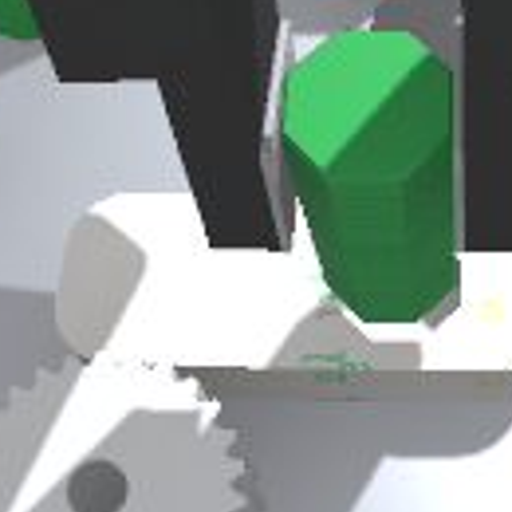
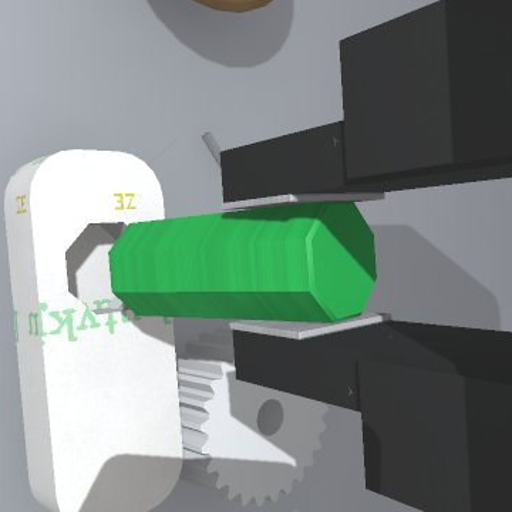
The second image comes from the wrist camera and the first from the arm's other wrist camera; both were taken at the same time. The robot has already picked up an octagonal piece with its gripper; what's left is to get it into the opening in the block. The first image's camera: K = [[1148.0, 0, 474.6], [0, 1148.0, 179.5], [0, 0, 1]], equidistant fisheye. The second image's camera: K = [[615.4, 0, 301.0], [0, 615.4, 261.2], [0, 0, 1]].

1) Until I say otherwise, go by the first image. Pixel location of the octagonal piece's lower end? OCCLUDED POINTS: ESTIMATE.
[391, 263]
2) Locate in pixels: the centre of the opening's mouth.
[398, 282]
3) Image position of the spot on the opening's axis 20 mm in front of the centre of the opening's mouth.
[392, 229]
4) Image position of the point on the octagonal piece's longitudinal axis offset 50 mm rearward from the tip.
[371, 129]
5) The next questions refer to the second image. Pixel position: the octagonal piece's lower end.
[147, 268]
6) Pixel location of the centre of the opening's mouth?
[110, 267]
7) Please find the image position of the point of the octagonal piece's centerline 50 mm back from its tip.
[312, 261]
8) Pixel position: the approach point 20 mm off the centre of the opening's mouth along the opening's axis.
[153, 266]
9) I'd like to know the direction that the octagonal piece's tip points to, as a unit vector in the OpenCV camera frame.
[-0.79, 0.03, 0.61]
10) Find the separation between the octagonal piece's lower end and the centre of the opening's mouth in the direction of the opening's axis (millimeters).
12.9 mm
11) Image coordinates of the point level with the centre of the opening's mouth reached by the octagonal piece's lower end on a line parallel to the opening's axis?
[120, 268]
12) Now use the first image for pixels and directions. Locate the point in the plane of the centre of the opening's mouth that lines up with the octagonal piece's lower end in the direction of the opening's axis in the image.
[395, 295]
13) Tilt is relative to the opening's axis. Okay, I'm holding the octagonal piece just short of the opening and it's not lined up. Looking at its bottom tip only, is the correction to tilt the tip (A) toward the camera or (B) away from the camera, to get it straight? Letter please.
A
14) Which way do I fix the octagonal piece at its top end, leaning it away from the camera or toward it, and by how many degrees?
Away from the camera, 7°
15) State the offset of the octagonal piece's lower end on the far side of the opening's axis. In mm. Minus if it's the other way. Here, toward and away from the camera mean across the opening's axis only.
-2.5
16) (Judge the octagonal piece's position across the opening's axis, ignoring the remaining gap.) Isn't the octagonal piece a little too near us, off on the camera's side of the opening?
Yes
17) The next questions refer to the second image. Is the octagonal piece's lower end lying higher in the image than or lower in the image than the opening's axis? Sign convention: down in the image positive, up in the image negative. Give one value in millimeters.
0.2
